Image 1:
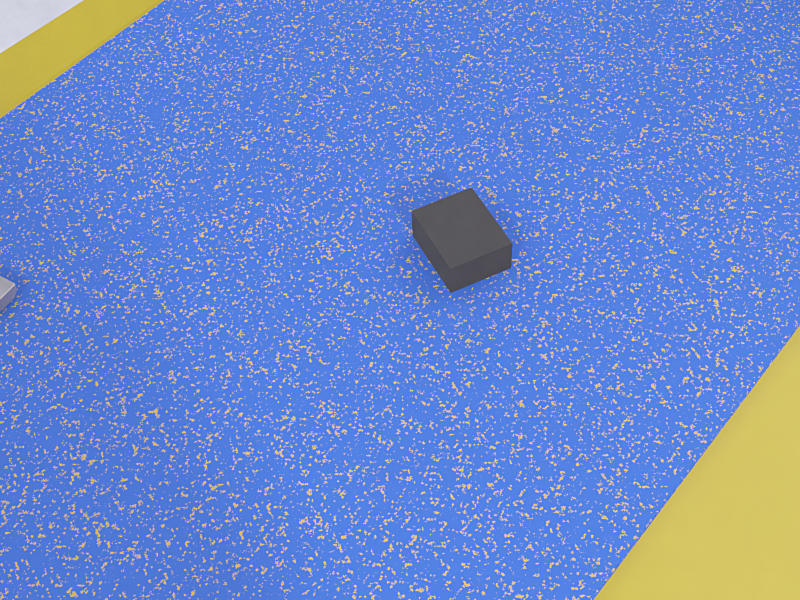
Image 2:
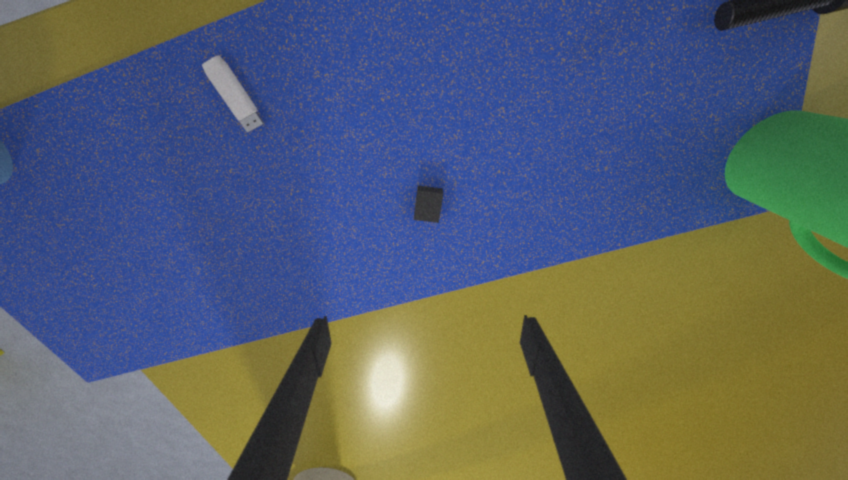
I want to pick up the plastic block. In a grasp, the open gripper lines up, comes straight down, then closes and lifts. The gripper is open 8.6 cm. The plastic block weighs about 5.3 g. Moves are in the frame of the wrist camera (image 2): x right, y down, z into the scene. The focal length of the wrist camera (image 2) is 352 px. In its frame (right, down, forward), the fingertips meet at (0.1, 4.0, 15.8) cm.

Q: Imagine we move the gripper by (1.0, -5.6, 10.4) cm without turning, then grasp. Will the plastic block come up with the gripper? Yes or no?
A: No
